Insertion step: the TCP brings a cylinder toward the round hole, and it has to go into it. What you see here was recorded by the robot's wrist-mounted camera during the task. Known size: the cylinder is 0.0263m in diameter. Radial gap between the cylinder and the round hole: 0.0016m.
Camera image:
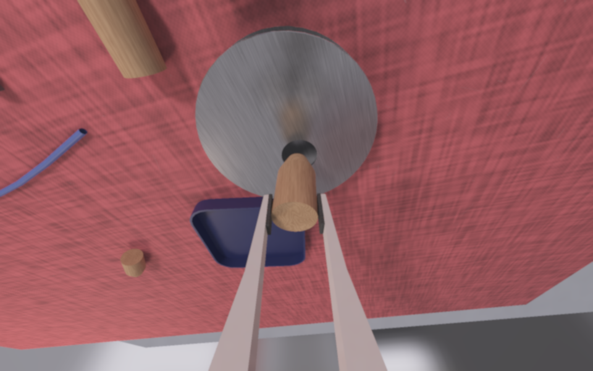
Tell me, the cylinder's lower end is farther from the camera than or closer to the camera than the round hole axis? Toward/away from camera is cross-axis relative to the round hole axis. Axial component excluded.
Closer
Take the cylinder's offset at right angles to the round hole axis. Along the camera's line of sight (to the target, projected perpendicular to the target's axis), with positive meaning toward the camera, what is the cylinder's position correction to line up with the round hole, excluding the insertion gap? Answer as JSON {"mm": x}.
{"mm": -5}
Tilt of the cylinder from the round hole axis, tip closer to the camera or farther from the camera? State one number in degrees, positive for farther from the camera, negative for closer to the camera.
+0.6
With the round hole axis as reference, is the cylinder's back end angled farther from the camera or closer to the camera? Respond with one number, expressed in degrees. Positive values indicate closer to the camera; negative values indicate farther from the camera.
+0.6
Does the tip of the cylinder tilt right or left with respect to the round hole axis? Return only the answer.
Right
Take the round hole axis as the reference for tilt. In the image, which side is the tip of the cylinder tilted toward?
Right
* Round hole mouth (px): (299, 155)
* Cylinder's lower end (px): (297, 162)
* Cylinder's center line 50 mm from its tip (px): (294, 213)
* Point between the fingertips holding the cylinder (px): (294, 198)
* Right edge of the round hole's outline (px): (317, 154)
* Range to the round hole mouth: 17.0 cm
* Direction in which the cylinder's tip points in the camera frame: [0.03, -0.68, 0.74]
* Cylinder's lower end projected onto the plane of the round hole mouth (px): (296, 150)
